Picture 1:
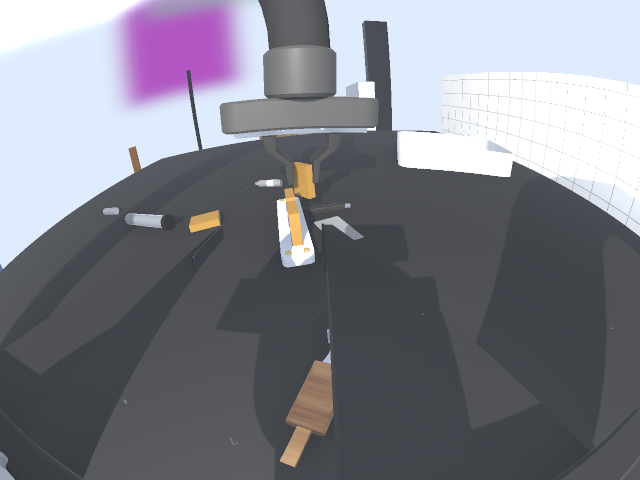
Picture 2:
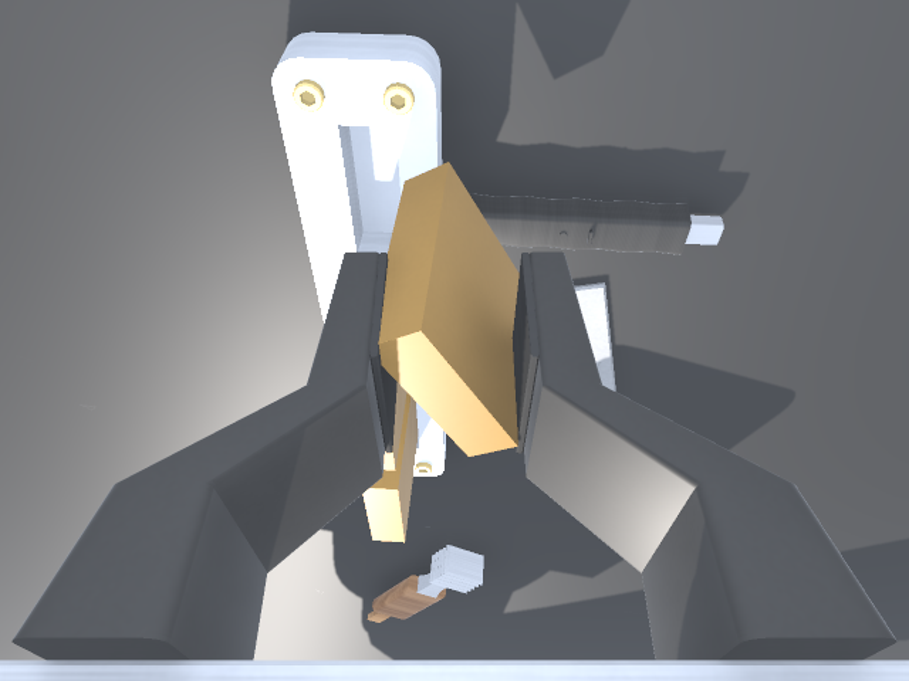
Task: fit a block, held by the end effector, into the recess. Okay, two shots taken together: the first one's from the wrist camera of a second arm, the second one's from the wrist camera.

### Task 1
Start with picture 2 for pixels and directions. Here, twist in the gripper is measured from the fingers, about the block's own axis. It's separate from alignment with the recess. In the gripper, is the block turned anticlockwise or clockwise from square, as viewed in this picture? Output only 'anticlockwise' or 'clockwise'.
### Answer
anticlockwise
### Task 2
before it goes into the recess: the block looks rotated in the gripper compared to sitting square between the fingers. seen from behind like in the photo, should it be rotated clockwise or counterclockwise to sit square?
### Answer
clockwise
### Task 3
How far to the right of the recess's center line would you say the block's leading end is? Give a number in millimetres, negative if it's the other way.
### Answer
16
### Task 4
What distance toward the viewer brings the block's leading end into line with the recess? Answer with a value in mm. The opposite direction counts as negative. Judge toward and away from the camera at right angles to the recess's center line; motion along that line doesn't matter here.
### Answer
-3
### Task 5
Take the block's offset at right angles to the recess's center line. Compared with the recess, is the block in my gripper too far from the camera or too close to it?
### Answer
It's too close to the camera.
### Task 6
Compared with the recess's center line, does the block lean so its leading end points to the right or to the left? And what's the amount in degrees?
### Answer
right, 1°
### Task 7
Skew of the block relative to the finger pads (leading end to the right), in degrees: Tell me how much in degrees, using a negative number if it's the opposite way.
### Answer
5
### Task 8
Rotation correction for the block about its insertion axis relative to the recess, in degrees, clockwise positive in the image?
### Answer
+29
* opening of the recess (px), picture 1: (290, 206)
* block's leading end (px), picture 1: (304, 195)
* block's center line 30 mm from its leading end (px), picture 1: (301, 167)
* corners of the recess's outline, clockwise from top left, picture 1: (285, 202), (293, 200), (295, 210), (286, 211)
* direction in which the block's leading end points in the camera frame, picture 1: [0.10, 0.86, 0.51]
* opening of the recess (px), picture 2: (374, 197)
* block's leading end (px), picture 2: (467, 233)
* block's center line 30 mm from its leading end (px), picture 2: (449, 381)
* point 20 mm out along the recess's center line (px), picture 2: (354, 278)
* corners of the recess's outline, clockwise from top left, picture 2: (337, 125), (395, 127), (405, 258), (357, 256)
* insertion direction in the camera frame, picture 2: [0.07, -0.75, 0.66]
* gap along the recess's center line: 9 mm
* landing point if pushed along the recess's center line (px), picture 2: (470, 198)
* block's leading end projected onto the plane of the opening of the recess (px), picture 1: (305, 203)
